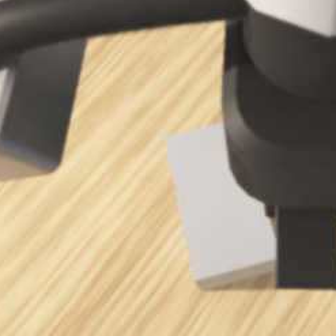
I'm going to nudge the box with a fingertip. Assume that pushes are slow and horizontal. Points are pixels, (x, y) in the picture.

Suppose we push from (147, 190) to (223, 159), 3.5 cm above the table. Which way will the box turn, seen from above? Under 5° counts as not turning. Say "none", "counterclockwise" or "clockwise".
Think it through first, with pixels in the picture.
In the picture, it goes mostly right.
The center of mass is at (221, 205).
The push's line passes above the center of mass.
Pushing right, above the center of mass, turns it clockwise.
Answer: clockwise
